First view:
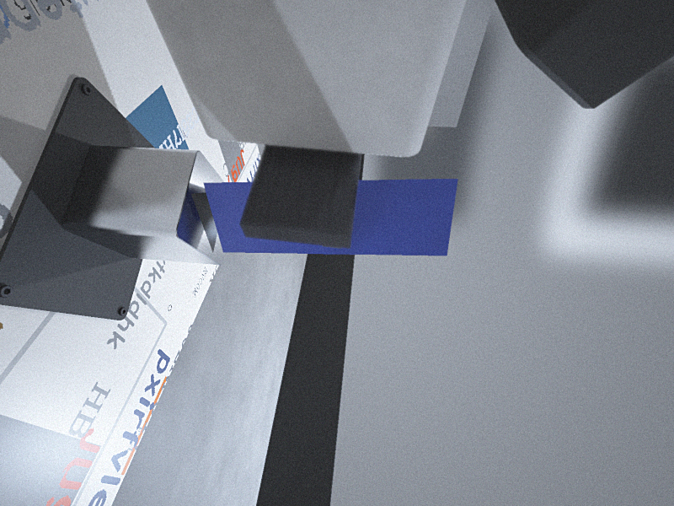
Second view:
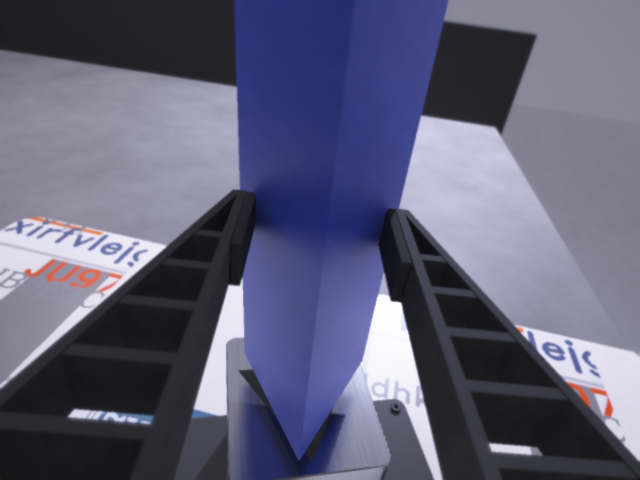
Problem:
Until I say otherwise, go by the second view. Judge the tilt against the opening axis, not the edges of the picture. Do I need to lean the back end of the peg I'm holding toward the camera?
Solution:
No.
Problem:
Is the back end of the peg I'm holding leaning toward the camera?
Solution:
Yes.
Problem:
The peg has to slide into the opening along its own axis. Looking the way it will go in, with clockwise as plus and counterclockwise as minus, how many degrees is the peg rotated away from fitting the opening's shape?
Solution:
+11.1°
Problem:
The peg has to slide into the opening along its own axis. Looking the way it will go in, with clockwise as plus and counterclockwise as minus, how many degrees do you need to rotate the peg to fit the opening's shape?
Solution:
-11.1°
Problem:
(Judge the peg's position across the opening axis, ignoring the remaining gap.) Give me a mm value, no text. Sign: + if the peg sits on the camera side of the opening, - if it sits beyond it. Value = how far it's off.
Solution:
3
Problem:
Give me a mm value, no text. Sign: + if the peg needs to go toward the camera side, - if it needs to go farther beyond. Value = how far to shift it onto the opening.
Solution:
-3
